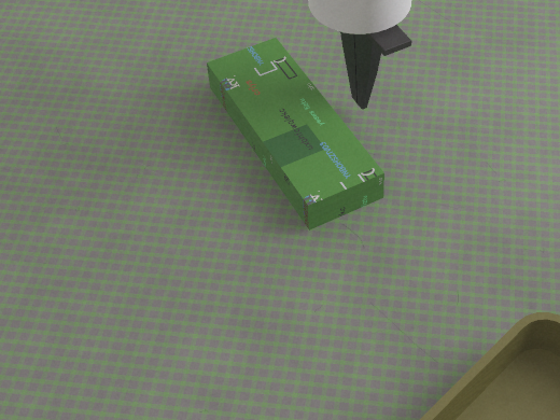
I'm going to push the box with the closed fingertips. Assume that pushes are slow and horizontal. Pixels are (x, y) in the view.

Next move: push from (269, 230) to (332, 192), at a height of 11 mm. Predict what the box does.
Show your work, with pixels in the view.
In the view, it goes mostly right.
The center of mass is at (291, 127).
The push's line passes below the center of mass.
Pushing right, below the center of mass, turns it counterclockwise.
Answer: It slides, and turns counterclockwise by about 15° (seen from above).
